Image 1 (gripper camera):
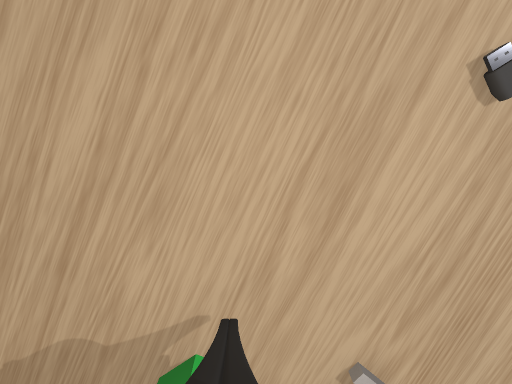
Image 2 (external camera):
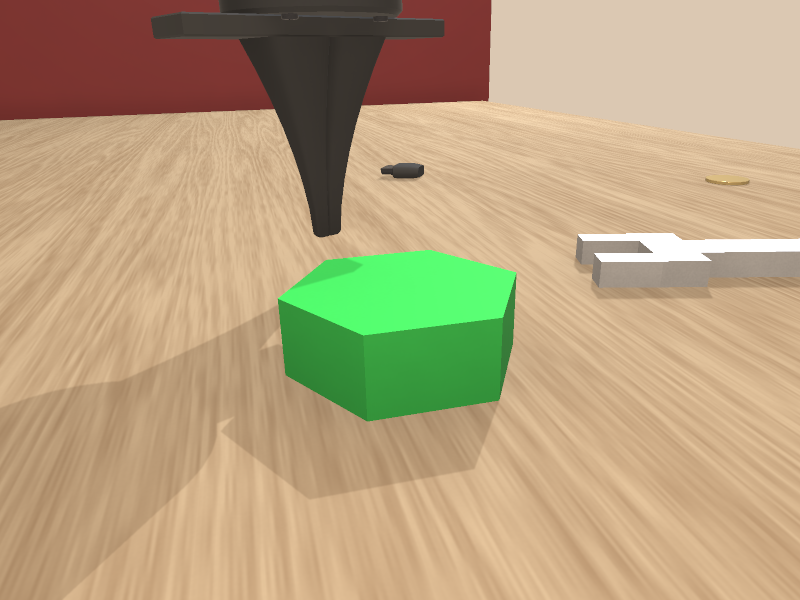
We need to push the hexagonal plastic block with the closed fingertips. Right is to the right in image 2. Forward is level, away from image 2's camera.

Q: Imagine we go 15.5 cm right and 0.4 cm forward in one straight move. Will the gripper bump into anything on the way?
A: No.
